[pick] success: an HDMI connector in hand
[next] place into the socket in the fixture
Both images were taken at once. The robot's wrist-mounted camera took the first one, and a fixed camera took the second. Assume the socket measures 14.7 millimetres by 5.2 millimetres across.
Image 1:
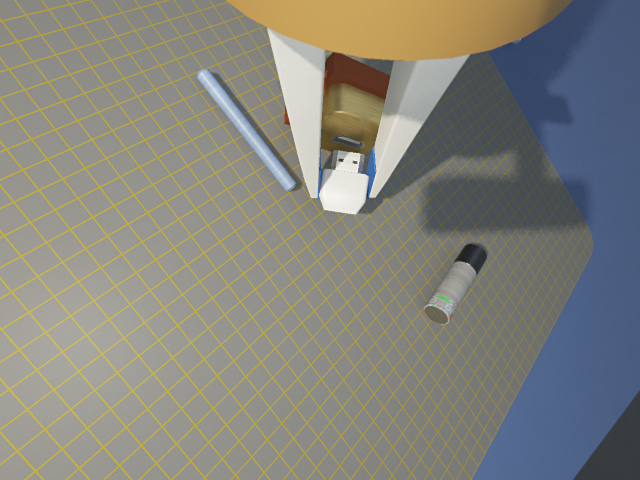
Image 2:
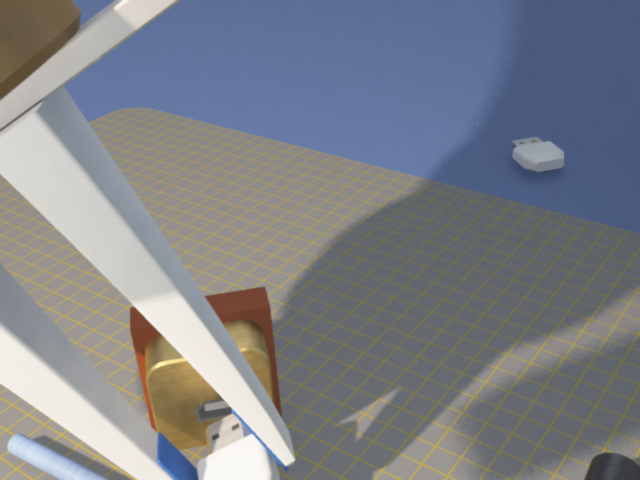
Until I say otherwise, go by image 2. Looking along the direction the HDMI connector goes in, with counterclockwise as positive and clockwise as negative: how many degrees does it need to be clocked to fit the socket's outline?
-29°

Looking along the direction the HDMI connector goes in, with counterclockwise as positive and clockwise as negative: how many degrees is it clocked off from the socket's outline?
29°

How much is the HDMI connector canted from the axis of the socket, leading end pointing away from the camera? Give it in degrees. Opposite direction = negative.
-18

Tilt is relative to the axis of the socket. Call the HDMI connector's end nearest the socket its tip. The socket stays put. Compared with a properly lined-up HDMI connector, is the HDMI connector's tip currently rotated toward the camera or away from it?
The tip is rotated 18° toward the camera.

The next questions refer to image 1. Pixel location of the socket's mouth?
[349, 142]

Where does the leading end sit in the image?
[349, 152]

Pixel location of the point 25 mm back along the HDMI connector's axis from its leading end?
[340, 208]

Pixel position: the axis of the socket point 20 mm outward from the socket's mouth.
[348, 183]

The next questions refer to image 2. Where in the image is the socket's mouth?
[225, 407]

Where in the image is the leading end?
[227, 420]

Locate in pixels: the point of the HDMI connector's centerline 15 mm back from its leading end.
[237, 471]

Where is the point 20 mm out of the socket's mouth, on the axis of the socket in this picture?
[233, 461]

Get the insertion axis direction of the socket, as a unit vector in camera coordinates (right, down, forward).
[-0.20, -0.50, 0.84]

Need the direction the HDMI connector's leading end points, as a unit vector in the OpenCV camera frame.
[-0.24, -0.73, 0.64]

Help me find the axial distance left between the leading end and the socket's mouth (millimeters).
5 mm

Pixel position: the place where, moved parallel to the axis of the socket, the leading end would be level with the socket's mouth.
[225, 407]

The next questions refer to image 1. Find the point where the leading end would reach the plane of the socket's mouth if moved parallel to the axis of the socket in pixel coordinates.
[349, 141]

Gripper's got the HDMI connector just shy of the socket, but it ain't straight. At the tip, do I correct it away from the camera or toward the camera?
Away

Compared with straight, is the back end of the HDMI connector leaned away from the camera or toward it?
Away from the camera
